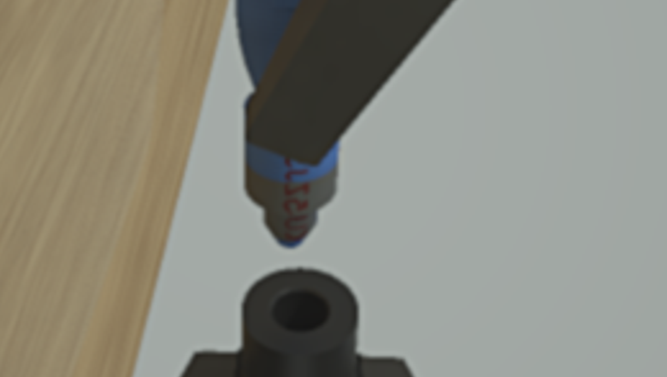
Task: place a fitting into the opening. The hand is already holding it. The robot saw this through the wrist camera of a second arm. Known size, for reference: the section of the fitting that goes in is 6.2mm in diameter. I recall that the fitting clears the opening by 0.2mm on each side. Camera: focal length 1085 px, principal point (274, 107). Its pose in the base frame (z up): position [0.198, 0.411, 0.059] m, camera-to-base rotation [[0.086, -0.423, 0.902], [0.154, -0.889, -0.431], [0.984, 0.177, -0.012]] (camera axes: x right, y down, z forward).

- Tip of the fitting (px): (289, 239)
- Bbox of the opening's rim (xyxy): [272, 288, 328, 330]
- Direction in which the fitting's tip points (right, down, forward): [-0.01, 0.83, 0.56]
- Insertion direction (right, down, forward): [0.00, 0.81, 0.59]
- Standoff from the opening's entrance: 8.3 mm
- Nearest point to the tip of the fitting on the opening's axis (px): (301, 256)
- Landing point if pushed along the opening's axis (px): (288, 291)
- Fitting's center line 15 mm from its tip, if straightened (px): (291, 133)
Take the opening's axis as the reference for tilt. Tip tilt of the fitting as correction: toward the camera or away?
As correction, the tip should be tilted 1.7° away from the camera.
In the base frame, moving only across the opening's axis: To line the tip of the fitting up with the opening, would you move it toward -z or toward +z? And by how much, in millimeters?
1.6 mm +z
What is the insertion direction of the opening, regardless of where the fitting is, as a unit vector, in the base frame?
[0.19, -0.97, 0.13]
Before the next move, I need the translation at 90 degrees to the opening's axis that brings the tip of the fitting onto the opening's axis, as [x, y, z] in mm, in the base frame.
[-2.6, -0.3, 1.6]
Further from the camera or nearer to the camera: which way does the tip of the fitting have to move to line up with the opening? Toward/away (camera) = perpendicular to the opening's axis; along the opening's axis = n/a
Nearer
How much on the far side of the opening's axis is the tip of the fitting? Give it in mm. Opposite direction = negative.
2.7
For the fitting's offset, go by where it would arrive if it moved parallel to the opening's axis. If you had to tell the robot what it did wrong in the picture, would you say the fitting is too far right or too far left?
I'd say it's too far left.
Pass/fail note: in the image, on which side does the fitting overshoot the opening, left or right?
Left
